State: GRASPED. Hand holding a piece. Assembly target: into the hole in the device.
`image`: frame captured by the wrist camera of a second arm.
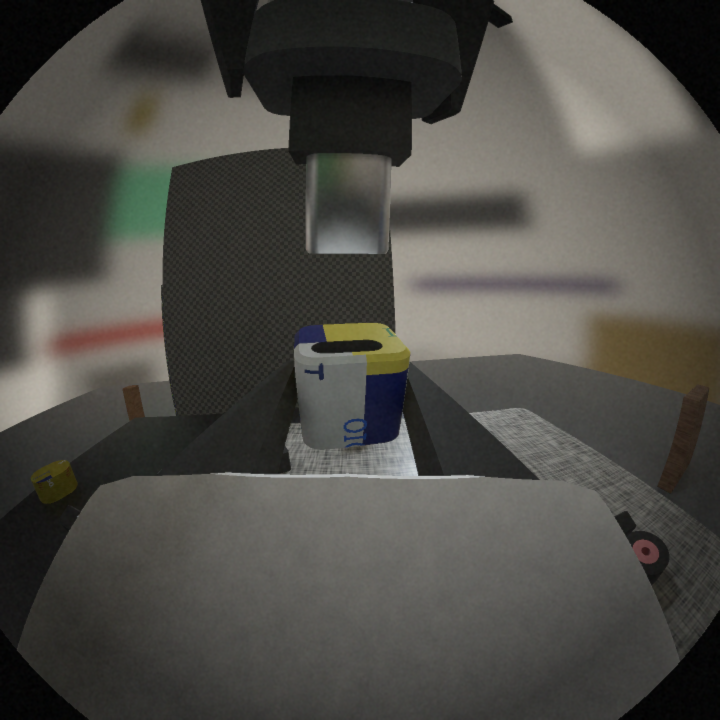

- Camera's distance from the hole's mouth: 8.3 cm
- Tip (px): (347, 252)
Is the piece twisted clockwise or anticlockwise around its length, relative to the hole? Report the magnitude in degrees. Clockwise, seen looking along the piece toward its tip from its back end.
Clockwise, 7°
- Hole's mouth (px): (347, 346)
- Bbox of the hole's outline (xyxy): [311, 339, 382, 353]
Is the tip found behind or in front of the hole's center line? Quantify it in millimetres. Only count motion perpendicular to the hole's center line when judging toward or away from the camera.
In front, 9.3 mm
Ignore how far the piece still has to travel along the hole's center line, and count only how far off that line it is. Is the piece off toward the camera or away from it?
toward
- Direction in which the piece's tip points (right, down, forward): [-0.02, 0.88, 0.48]
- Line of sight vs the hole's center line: 67°
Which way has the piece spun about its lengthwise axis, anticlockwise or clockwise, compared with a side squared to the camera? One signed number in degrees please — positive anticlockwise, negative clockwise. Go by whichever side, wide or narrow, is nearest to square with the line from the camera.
3
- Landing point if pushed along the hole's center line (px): (345, 359)
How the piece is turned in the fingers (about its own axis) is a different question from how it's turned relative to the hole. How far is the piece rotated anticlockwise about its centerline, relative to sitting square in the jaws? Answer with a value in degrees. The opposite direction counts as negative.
-18
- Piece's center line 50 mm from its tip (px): (351, 73)
